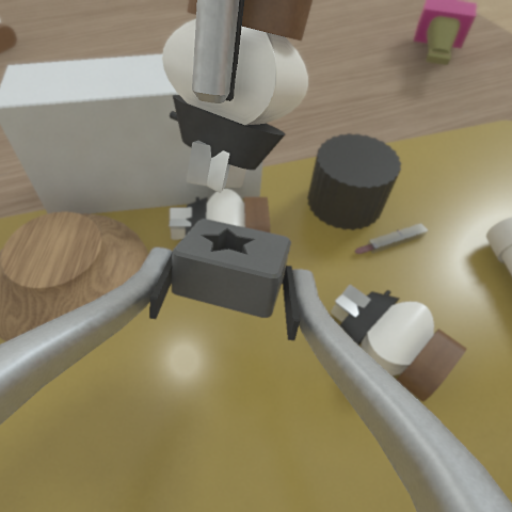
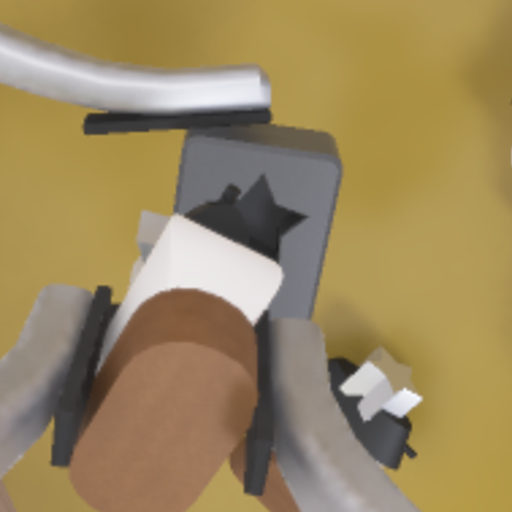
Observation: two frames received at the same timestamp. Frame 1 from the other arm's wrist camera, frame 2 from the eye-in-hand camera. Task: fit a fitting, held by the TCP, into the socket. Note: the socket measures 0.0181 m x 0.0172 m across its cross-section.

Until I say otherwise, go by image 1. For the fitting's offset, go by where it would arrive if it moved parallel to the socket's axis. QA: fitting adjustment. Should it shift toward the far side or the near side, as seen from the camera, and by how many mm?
Far side, 11 mm
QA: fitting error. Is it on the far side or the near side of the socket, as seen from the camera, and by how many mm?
Near side, 11 mm
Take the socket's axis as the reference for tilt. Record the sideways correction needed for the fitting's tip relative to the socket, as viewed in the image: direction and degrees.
Right, 6°
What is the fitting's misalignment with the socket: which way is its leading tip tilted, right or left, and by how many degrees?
Left, 6 degrees
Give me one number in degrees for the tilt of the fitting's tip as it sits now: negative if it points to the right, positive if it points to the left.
+6°
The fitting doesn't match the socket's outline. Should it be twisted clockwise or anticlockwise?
anticlockwise
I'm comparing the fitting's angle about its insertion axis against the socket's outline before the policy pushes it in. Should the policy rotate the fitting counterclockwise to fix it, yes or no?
Yes.
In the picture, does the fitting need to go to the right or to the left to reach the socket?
It needs to go to the right.
